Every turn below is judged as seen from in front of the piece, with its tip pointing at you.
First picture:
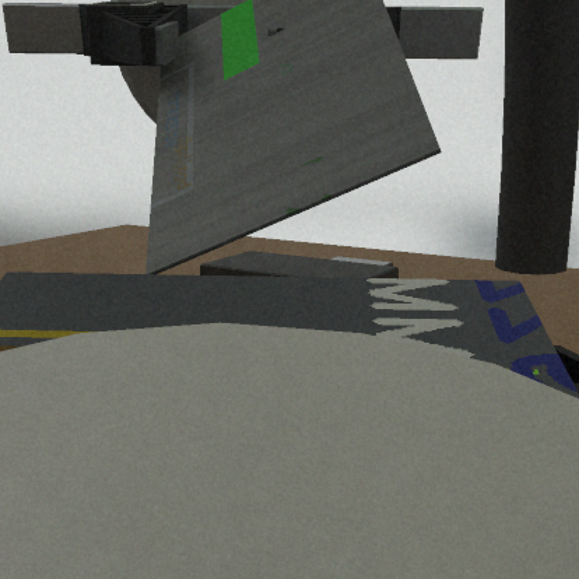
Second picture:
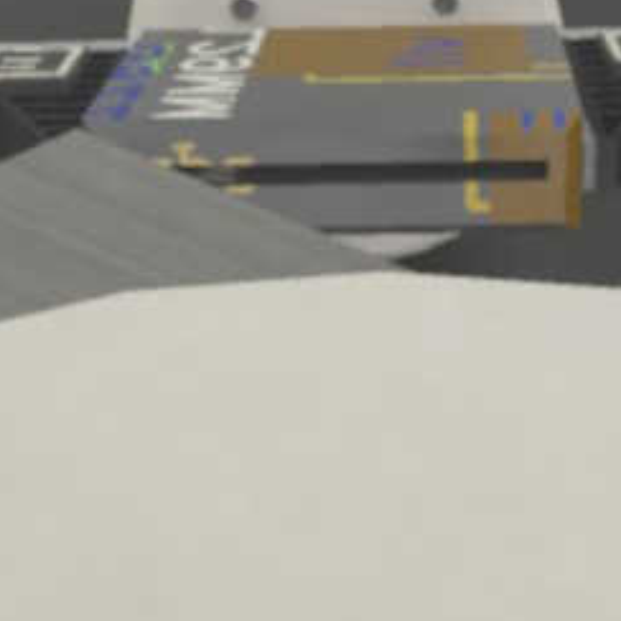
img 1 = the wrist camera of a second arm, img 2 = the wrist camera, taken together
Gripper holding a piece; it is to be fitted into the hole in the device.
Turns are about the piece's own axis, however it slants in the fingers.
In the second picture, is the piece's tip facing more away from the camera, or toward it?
away
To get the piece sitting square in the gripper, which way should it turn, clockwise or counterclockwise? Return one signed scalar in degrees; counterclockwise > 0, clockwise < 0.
-25
